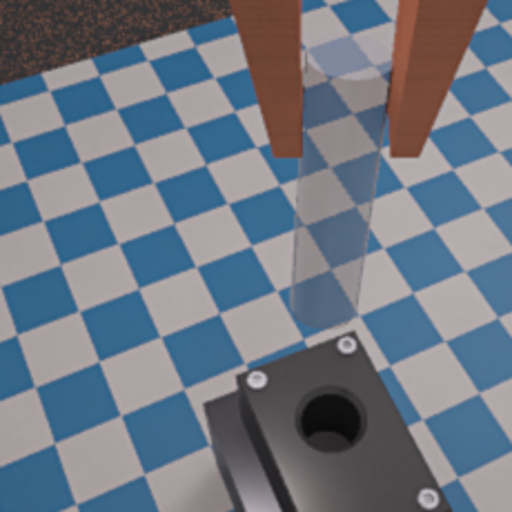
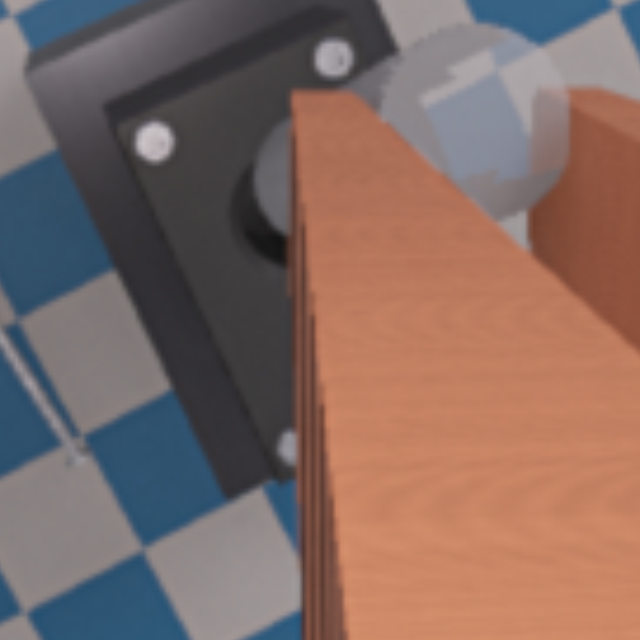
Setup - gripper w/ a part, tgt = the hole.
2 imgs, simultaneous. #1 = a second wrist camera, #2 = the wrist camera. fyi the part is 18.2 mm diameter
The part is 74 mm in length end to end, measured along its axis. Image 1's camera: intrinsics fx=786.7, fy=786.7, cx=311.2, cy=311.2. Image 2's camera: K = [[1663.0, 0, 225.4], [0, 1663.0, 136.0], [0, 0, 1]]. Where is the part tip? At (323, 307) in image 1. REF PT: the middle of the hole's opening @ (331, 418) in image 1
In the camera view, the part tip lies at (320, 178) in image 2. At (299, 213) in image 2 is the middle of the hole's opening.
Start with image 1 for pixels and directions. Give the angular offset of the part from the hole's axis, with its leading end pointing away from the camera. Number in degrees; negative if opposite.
-12

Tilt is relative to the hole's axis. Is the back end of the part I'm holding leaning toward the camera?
No.

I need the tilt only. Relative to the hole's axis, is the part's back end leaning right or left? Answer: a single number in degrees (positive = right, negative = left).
1

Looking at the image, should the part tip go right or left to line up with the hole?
Right

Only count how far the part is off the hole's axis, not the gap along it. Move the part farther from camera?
No

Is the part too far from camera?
Yes
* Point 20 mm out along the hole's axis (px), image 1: (334, 390)
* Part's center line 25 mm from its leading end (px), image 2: (360, 164)
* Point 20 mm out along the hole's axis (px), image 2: (318, 234)
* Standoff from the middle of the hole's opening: 46 mm
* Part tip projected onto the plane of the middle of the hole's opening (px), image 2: (274, 138)
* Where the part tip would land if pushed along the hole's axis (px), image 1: (318, 382)
